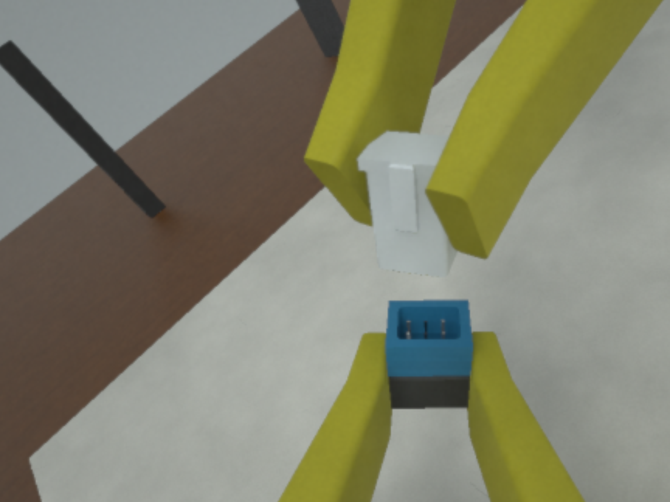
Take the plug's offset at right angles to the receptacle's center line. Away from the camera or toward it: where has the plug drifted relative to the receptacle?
Toward it
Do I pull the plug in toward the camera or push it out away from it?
Push it out away from the camera, 4.7 mm.
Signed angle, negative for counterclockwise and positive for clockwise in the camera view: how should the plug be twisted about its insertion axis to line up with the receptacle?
-16°
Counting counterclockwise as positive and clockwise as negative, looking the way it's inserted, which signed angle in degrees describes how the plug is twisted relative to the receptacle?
-16°
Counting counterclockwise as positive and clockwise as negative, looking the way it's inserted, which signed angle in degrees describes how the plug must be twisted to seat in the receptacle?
16°
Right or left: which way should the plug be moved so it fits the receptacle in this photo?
right
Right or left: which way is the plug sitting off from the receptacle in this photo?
left
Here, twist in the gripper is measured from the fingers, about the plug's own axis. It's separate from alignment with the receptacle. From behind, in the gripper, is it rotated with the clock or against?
against
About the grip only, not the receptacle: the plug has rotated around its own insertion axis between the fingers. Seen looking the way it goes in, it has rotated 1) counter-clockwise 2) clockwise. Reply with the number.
1
